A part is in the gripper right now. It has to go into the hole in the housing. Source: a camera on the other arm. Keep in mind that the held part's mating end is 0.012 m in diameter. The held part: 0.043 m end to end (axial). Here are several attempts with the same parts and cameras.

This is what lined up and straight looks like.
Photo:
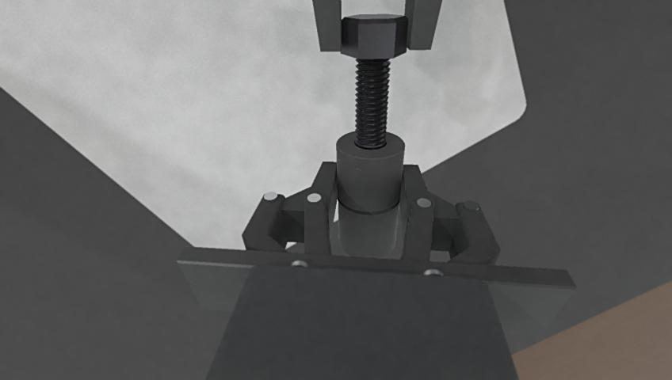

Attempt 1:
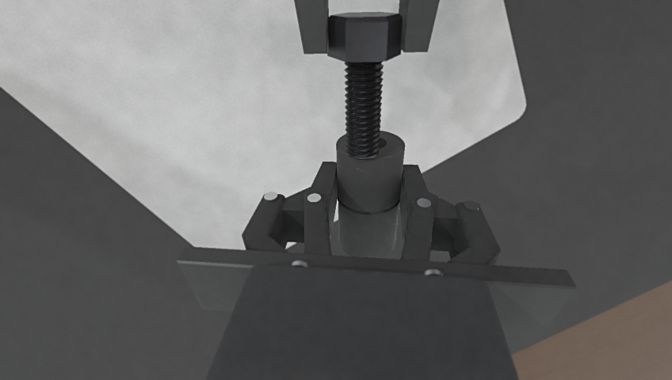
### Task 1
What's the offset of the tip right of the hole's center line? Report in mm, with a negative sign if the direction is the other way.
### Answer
-2.7
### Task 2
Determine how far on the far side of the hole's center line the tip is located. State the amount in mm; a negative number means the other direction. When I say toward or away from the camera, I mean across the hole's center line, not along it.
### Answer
-11.7
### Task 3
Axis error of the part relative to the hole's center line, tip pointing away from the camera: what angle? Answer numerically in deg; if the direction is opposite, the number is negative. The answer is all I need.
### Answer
0
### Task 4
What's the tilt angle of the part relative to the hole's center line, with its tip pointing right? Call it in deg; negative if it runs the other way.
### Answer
0
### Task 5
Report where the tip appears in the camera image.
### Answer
[362, 152]

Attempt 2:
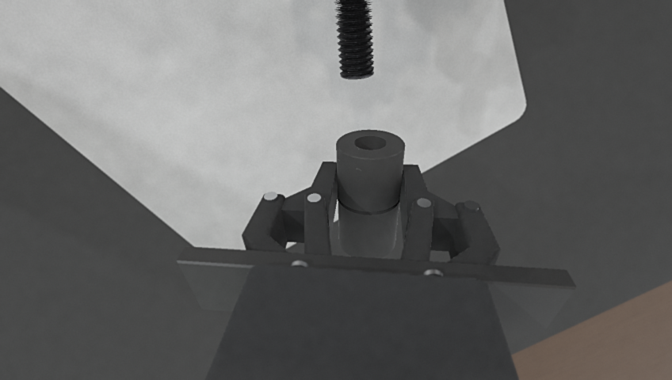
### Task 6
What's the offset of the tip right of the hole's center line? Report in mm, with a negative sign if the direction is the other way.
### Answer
-5.3
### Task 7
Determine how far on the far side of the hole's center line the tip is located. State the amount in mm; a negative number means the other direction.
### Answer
0.9
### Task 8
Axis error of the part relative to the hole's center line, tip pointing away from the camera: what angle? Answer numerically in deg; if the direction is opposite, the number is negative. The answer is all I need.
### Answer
0
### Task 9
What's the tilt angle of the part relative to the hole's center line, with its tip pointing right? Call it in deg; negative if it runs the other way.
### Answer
4
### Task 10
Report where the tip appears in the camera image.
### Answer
[357, 75]

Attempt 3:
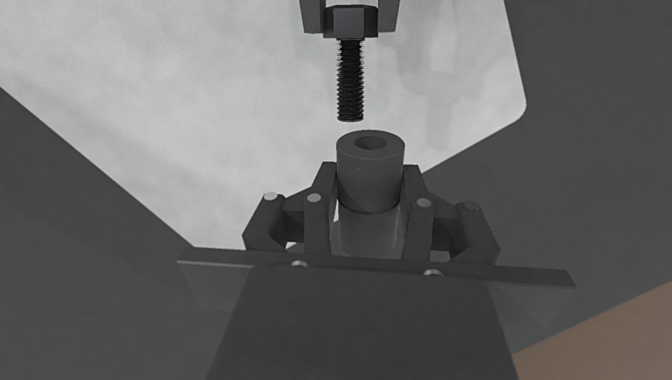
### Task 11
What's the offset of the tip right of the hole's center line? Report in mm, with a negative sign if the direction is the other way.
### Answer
-8.2
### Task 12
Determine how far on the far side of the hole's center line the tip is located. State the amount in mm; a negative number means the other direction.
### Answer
19.7
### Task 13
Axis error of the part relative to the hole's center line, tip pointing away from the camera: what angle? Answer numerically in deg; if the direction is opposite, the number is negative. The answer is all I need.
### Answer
-8
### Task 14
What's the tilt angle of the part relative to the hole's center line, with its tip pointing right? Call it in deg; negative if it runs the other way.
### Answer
0
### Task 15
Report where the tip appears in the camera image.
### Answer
[350, 119]

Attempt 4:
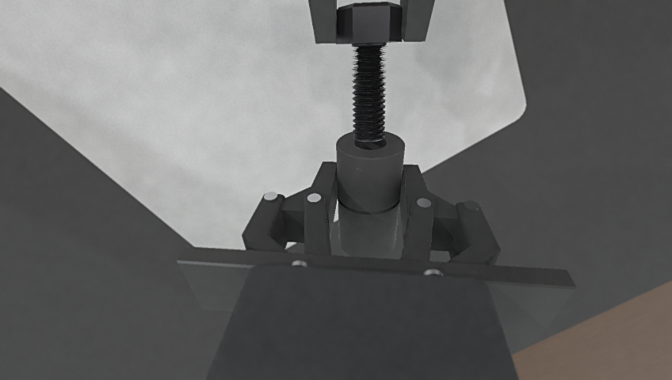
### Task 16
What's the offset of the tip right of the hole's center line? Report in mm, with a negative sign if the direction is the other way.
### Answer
-0.6
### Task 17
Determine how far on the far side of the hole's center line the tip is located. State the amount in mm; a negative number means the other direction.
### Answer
-3.6
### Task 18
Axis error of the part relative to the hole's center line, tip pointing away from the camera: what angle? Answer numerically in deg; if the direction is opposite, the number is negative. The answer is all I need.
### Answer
-9
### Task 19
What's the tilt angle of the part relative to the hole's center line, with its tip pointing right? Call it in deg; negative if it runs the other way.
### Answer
2
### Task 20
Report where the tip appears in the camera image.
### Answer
[368, 138]

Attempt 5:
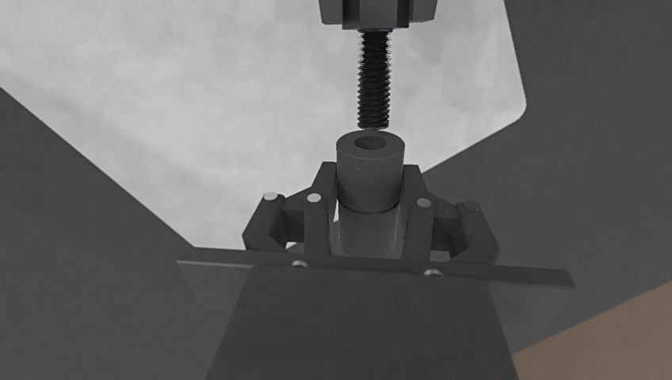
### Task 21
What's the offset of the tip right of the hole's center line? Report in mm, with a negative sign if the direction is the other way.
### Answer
0.8
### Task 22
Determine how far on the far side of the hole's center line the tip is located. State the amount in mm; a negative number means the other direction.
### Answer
-1.4
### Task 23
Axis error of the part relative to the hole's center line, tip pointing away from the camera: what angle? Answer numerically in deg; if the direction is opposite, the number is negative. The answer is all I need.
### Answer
-8
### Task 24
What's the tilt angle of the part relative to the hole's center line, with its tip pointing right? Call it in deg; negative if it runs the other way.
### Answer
1
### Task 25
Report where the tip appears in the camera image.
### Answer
[373, 126]

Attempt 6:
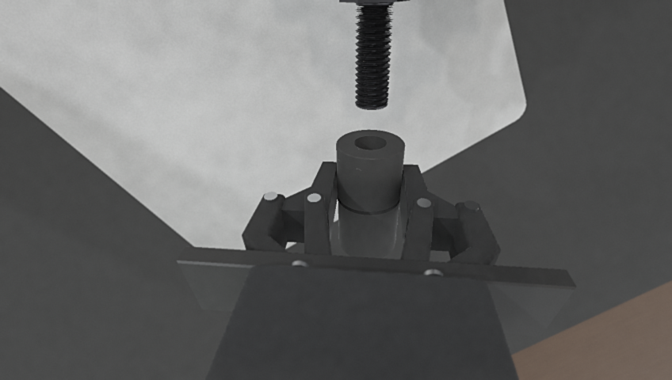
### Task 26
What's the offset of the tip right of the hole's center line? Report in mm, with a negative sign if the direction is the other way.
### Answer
-0.1
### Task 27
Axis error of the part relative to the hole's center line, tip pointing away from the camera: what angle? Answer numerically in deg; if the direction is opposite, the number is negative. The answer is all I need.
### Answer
0
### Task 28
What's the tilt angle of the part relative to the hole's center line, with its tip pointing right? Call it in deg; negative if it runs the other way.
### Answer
0
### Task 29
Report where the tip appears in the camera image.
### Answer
[371, 105]

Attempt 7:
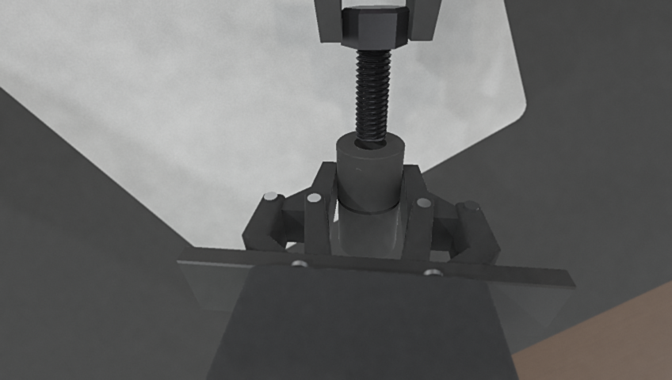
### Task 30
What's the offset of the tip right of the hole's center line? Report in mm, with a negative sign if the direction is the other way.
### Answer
0.1
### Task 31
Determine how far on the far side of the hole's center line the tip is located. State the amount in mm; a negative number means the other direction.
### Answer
0.0
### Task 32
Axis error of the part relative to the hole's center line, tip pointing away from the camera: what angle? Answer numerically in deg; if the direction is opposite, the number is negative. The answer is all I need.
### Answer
0
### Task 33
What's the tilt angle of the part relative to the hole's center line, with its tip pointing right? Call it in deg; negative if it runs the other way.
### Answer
0
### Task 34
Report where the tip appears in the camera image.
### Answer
[370, 136]
